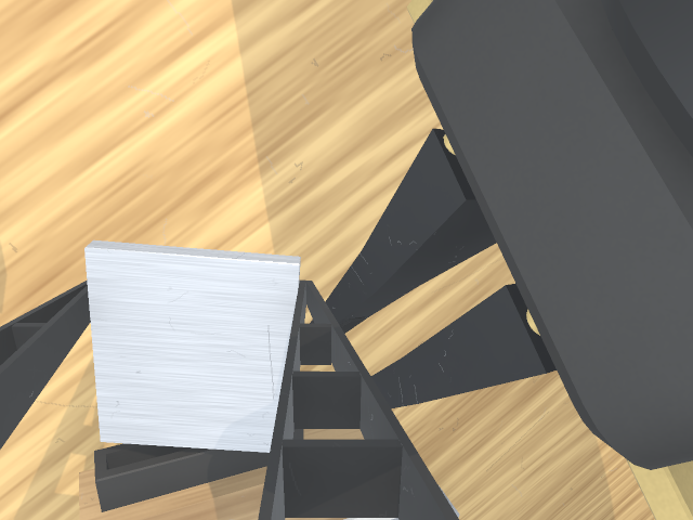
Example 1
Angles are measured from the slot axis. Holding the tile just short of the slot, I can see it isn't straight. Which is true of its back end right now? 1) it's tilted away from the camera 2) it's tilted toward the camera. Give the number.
1

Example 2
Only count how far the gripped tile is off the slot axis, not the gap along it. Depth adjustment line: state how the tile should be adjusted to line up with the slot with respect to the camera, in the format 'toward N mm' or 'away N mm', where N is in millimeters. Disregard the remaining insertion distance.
away 5.3 mm

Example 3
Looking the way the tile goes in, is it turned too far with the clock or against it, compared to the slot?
With it

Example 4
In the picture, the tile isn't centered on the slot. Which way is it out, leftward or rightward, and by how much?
Leftward, 1.5 mm

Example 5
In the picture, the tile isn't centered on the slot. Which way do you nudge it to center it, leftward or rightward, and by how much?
Rightward, 1.5 mm

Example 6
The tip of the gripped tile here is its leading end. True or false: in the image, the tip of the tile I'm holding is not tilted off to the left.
False

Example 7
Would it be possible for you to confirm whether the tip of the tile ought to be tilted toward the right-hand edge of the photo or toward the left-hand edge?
It ought to be tilted toward the right-hand edge.
